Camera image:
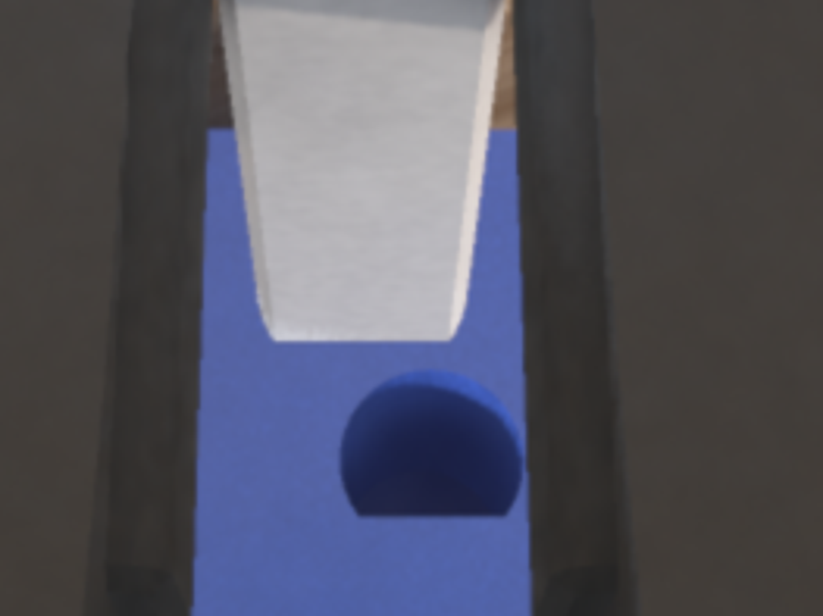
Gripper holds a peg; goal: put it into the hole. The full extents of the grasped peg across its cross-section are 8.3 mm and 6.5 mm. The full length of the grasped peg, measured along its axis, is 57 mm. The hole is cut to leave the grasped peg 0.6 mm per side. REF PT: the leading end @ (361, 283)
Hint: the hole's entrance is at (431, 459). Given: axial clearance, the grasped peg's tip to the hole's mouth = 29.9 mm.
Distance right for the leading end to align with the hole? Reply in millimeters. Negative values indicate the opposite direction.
3.6
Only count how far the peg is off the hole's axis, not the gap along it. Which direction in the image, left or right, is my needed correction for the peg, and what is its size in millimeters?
Right, 3.6 mm
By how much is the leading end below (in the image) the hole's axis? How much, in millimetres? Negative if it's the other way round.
0.1
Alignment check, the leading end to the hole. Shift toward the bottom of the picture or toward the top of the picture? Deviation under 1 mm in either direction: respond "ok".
ok
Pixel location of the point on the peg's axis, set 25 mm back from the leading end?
(361, 26)
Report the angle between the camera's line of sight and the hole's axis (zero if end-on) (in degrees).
14 degrees
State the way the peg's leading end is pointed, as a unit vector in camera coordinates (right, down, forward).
[0.00, 0.44, 0.90]
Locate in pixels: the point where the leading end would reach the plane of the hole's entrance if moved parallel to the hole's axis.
(361, 462)
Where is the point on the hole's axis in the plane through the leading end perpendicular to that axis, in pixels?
(451, 279)
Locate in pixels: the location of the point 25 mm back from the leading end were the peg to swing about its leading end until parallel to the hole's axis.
(361, 26)
